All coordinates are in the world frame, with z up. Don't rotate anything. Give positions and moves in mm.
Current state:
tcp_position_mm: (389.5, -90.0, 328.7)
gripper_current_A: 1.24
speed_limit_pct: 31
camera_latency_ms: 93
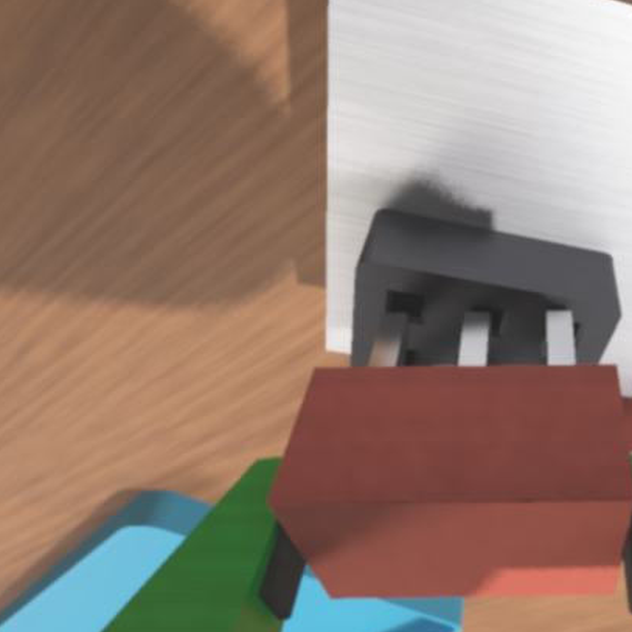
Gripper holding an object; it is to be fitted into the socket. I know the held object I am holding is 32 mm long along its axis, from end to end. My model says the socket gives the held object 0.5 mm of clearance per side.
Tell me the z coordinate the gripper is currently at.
328.7 mm
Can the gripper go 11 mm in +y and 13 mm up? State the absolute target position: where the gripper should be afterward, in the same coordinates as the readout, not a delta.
(389.5, -79.0, 341.7)
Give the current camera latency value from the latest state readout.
93 ms
